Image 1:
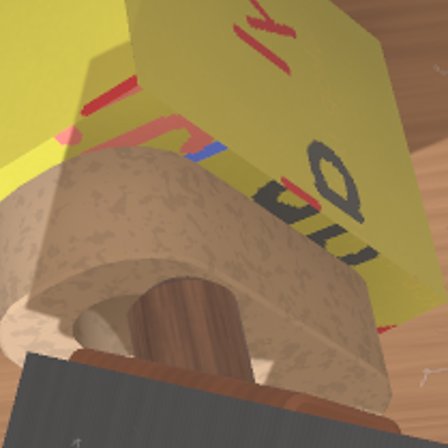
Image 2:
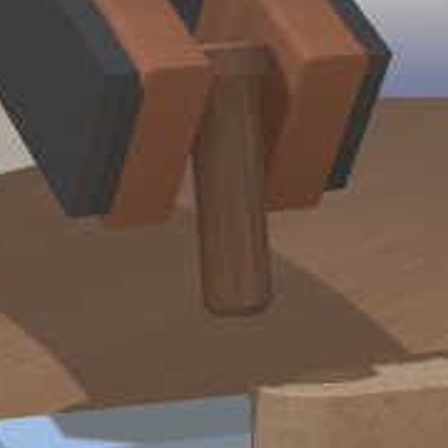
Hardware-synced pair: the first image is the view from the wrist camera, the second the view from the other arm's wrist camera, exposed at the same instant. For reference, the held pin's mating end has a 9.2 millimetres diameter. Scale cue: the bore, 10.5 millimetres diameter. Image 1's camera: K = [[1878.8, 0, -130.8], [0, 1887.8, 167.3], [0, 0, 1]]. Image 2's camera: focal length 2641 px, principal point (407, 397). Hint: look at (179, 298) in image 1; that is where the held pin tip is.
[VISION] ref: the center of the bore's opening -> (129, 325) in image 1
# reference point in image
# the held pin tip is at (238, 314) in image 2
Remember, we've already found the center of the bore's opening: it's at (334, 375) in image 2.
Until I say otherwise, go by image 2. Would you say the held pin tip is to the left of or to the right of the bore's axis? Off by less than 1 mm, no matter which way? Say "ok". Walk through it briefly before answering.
Tip at (238, 314), bore at (334, 375)
Gap along the axis ≈ 6.9 mm
Pushed straight in, it lands at (241, 366)
Its miss has a component of 93.0 px to the left
Scale that way ≈ 7.71 px/mm
Offset = 93.0 / 7.71 = 12.1 mm
Final answer: Left
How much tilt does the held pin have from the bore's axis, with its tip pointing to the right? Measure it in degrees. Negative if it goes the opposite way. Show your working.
Tip at (238, 314)
30 mm back along its center line: (221, 84)
If it were straight, that would be at (228, 84)
The difference has a component of 7.3 px to the left
At about 7.77 px/mm, that's 7.3 / 7.77 = 0.9 mm
Its tail end leans asin(0.9 / 30) = 2° that way, so its tip points to the right
Final answer: 2
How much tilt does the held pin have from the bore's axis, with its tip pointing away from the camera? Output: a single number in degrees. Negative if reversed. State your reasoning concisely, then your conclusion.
If it were straight, the held pin would be seen about 81° from end-on
It's seen about 83° from end-on
Its tail end leans 83 - 81 = 2° further from the camera, so its tip points nearer to the camera
Final answer: -2
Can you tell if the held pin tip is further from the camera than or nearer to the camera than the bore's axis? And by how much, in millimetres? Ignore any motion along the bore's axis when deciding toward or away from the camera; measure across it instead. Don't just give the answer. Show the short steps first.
Image 2: tip at (238, 314), bore at (334, 375)
Image 1: tip at (179, 298), bore at (129, 325)
Let g be the gap along the axis, d the offset away from image 2's camera, and s the offset to the right in image 2
s ≈ -12.1 mm
In image 2 it looks 8.4 mm out along the axis: 0.98 g + 0.18 d = 8.4
In image 1 it looks 4.5 mm across the axis (right is positive): 0.94 d + 0.34 s = 4.5
Solving: g = 6.9 mm, d = 9.2 mm
Final answer: Further, 9.2 mm
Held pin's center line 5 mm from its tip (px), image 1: (189, 348)
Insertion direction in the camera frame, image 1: [-0.04, -0.80, 0.60]
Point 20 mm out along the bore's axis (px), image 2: (328, 220)
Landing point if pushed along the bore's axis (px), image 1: (168, 231)
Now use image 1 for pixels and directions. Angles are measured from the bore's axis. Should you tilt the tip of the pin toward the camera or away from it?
toward
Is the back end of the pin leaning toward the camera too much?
Yes
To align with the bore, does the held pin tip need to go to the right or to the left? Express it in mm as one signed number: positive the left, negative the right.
4.7
